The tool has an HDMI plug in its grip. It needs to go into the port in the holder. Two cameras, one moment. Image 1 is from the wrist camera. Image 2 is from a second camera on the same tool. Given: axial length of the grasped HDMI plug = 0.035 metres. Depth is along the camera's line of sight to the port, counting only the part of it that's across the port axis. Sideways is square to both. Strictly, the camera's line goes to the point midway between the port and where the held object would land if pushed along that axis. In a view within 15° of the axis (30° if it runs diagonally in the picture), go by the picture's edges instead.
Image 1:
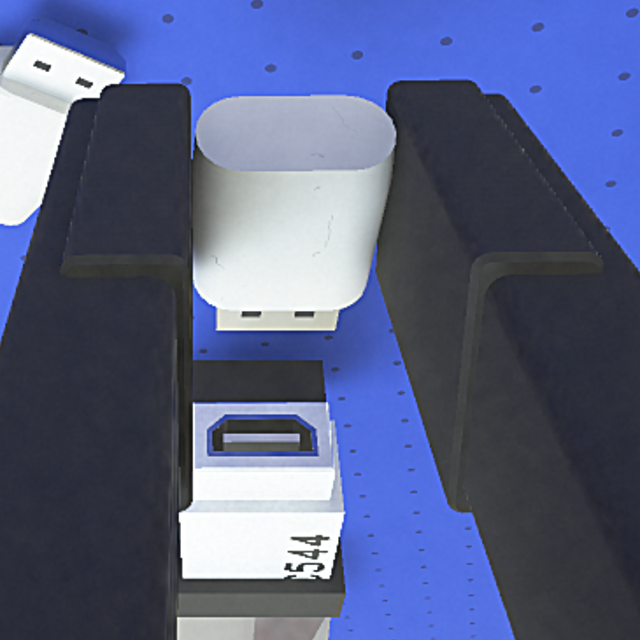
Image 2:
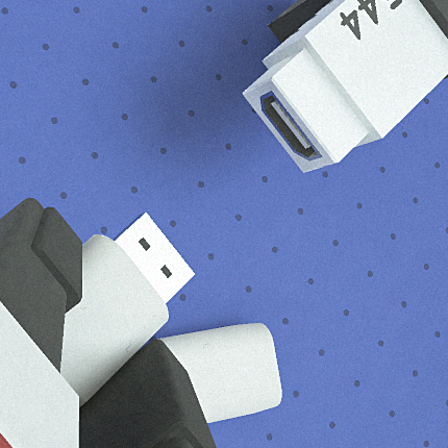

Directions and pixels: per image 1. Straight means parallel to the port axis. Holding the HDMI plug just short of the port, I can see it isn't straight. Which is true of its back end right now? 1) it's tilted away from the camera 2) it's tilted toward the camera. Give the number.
2
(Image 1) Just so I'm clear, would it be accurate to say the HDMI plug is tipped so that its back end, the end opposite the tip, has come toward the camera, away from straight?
Yes
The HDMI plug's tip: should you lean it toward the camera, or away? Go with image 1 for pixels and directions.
toward
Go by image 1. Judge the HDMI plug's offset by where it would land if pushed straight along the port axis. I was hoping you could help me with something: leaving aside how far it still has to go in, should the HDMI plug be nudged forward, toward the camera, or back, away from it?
back
